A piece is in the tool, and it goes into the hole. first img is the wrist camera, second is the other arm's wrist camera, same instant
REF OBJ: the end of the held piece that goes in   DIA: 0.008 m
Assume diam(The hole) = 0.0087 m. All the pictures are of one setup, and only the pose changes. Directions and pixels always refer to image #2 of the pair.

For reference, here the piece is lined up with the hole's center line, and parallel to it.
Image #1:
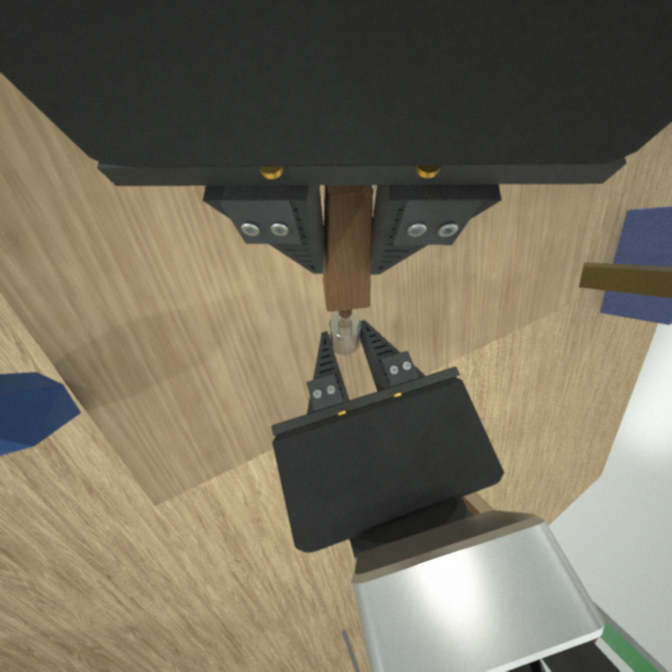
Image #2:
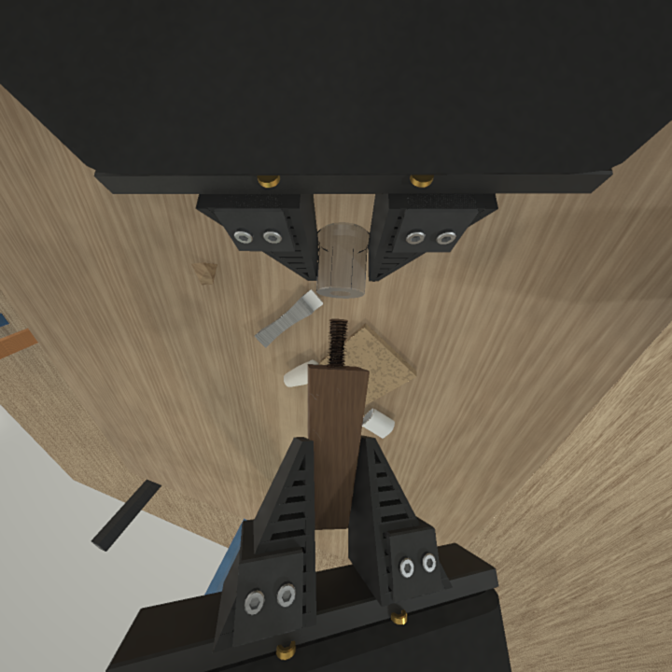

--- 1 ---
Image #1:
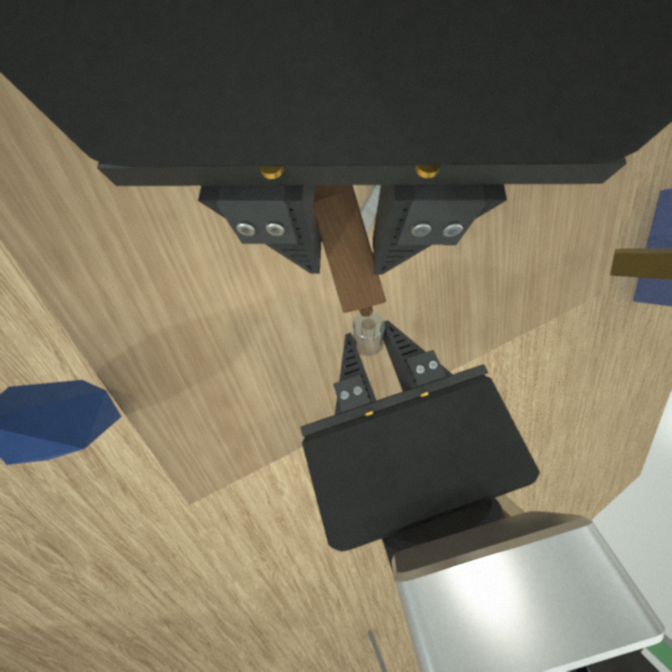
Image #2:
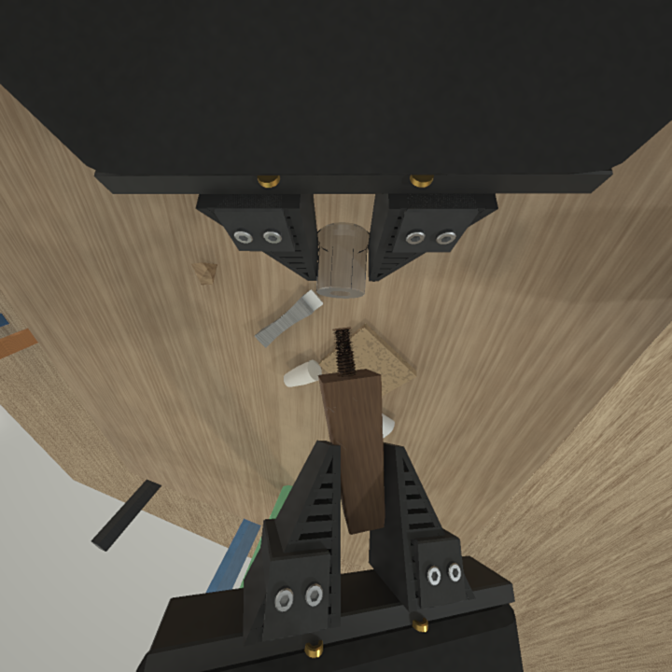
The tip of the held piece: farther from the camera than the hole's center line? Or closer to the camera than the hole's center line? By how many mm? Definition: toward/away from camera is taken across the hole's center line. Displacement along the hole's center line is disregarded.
Farther, 0.5 mm
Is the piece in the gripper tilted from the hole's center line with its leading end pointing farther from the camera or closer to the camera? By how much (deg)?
Closer, 3 degrees
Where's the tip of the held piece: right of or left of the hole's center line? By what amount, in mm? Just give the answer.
Right, 1.4 mm

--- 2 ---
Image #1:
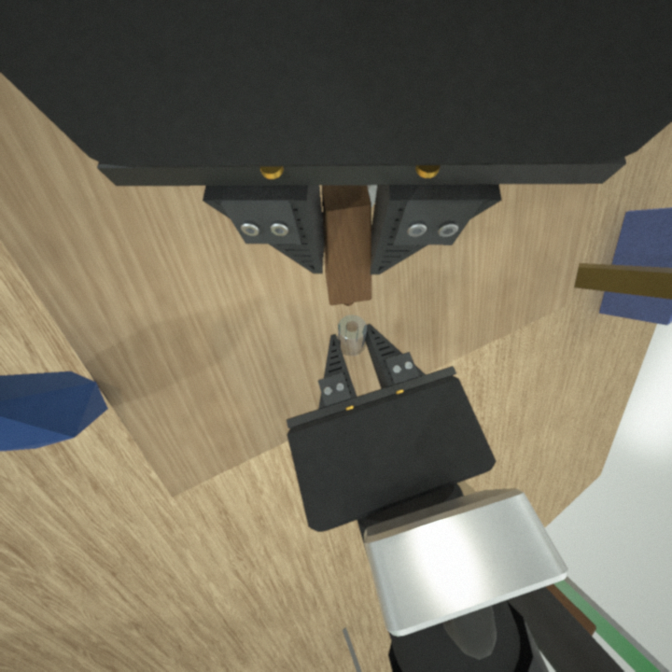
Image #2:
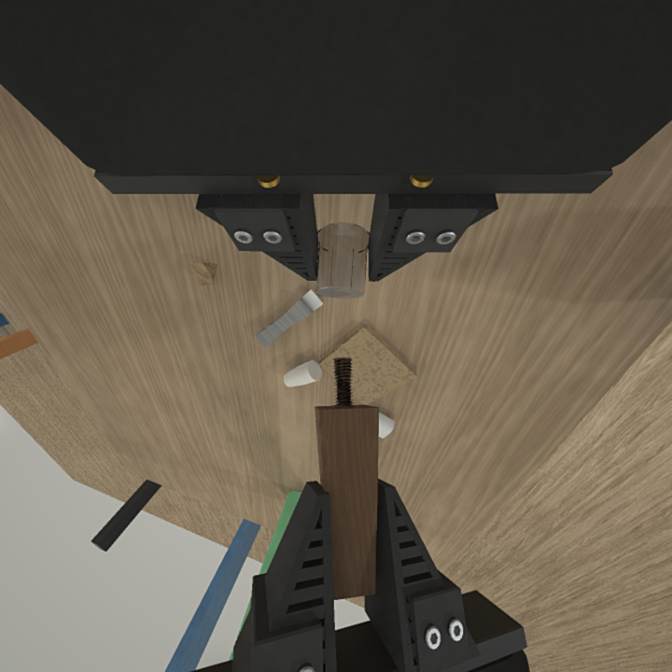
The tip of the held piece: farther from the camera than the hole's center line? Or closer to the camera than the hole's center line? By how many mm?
Farther, 3.1 mm
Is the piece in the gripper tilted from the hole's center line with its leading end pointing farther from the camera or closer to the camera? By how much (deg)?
Farther, 10 degrees
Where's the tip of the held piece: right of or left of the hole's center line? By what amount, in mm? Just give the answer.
Right, 2.5 mm

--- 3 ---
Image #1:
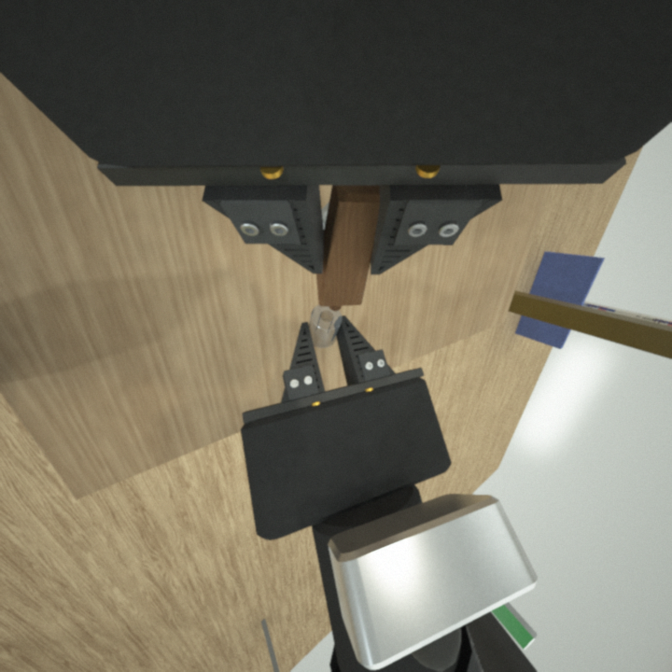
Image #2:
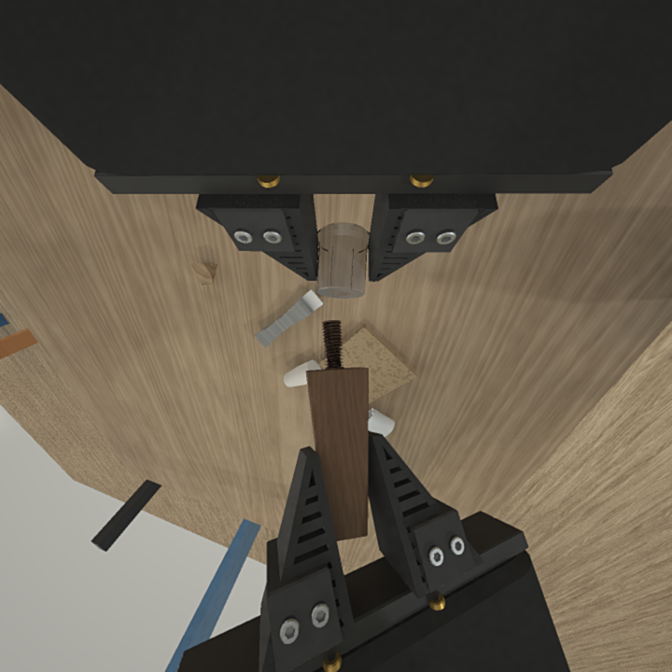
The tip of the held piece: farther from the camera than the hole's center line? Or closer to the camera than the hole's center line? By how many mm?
Closer, 0.2 mm
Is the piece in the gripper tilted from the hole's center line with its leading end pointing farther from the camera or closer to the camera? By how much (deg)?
Farther, 3 degrees
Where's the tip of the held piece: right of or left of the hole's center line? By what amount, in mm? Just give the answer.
Left, 2.9 mm

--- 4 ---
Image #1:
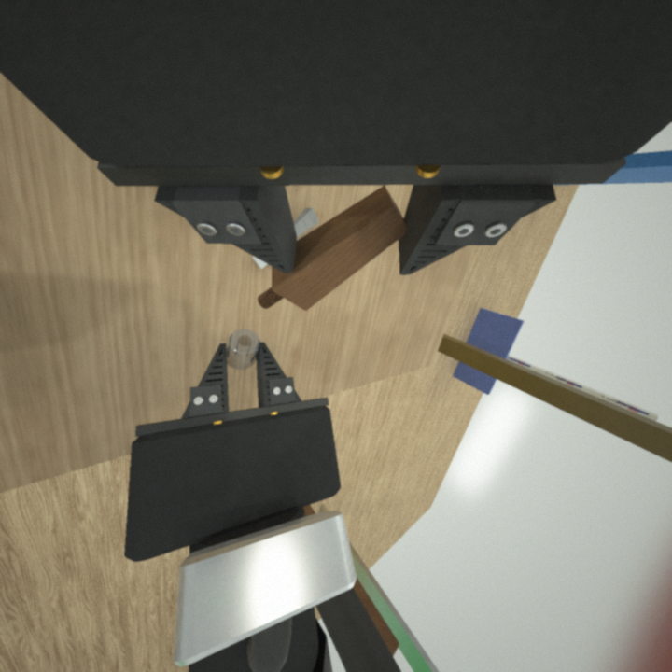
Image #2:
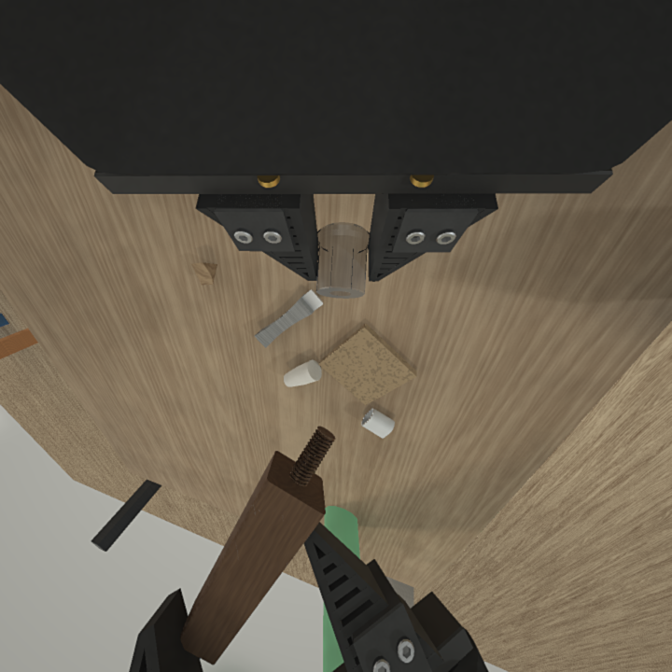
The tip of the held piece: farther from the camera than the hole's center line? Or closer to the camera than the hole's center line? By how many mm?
Closer, 7.2 mm
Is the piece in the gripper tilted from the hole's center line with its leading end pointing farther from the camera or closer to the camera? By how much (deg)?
Farther, 2 degrees
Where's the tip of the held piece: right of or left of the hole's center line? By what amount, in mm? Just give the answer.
Left, 2.0 mm
